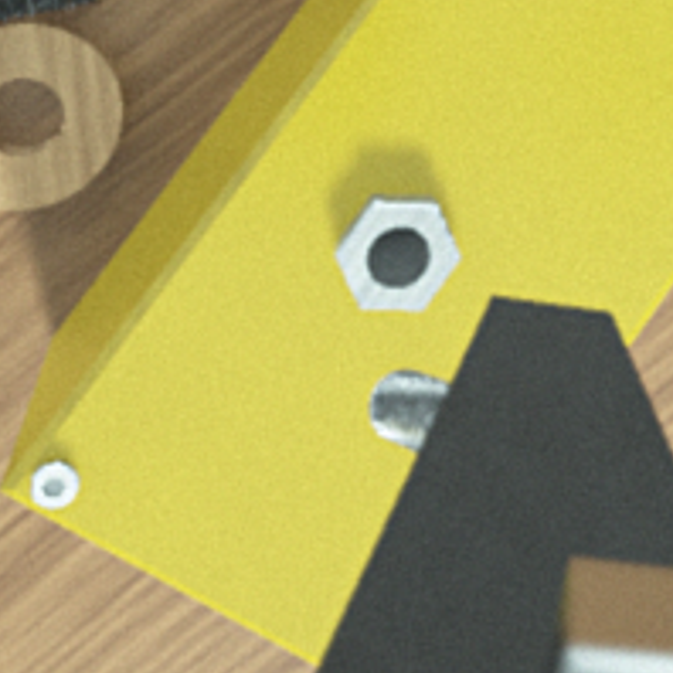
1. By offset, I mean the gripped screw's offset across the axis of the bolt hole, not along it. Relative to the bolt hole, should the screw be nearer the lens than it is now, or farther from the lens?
Farther
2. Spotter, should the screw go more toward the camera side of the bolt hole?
No
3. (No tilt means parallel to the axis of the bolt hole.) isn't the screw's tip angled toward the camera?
no
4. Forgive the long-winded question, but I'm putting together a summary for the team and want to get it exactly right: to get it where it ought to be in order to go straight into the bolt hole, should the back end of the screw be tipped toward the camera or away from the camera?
Away
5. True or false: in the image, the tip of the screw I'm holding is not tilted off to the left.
False
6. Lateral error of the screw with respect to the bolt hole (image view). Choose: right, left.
Left
